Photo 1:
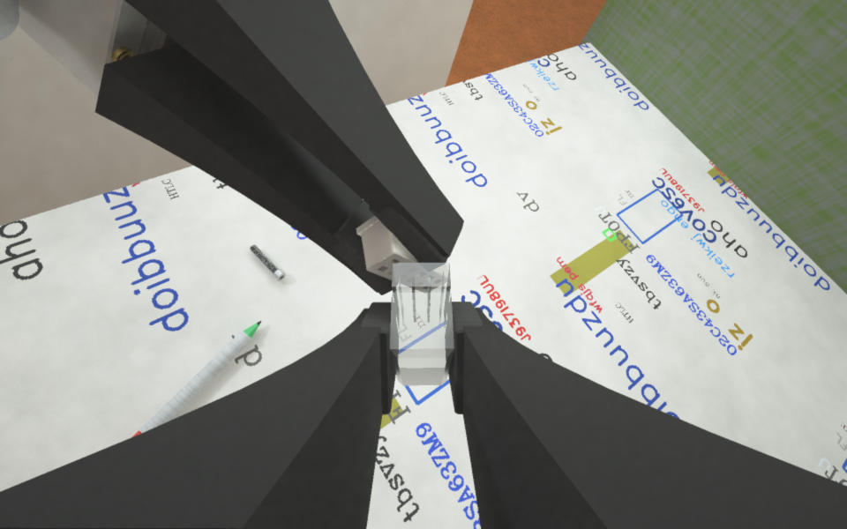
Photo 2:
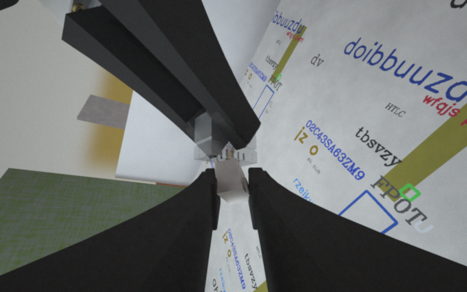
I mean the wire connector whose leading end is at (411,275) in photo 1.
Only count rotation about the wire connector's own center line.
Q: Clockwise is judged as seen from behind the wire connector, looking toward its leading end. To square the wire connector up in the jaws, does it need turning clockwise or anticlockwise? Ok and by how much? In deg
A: clockwise, 10 deg
